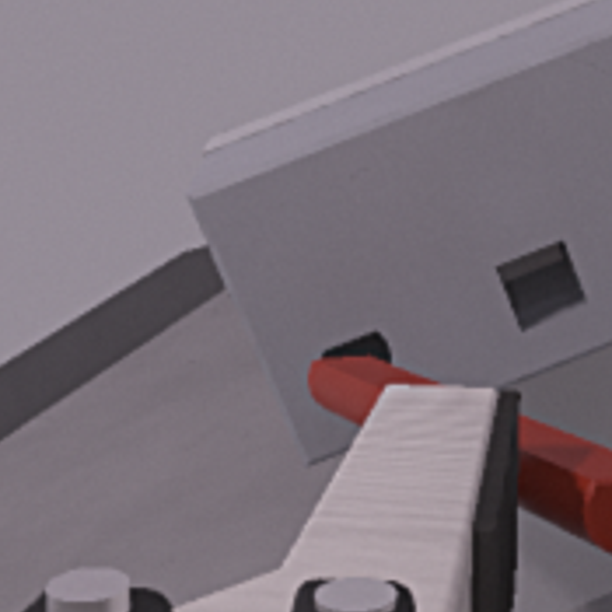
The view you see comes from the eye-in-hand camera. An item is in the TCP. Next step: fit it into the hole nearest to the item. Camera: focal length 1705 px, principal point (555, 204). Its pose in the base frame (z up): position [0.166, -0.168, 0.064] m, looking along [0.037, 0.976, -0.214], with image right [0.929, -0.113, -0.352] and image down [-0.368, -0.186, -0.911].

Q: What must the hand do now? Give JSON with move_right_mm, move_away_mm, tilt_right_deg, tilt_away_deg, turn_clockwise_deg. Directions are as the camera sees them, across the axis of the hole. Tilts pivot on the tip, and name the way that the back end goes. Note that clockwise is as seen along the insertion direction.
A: {"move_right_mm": 1.9, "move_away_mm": 0.6, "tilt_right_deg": -18, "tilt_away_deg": 8, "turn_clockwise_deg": -22}

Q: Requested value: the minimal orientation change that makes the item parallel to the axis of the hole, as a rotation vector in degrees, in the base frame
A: [0, 0, -20]

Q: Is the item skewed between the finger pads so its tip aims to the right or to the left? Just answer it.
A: left

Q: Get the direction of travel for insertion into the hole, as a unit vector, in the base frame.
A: [0.00, 1.00, 0.00]

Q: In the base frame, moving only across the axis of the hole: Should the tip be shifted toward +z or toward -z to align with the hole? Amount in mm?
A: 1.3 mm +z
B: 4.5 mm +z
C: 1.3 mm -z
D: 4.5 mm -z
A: C

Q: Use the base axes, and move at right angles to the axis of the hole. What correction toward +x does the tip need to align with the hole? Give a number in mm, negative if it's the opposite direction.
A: +1.5
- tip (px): (340, 377)
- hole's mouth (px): (356, 360)
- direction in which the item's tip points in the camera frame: [-0.42, -0.04, 0.91]
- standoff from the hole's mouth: 9.5 mm
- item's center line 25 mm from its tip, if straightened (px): (337, 446)
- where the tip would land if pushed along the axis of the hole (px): (341, 355)
